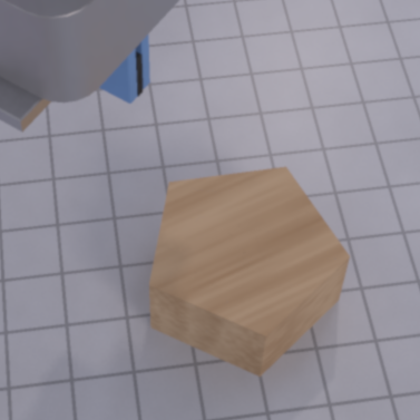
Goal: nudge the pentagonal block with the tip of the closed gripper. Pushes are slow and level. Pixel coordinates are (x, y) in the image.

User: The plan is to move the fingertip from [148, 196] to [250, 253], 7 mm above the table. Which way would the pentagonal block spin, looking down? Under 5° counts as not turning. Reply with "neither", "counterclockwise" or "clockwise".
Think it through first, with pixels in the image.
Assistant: In the image, it goes mostly right.
The center of mass is at [241, 265]. Projected to the push's height, it's at [240, 278].
The push's line passes above the center of mass.
Pushing right, above the center of mass, turns it clockwise.
Answer: clockwise
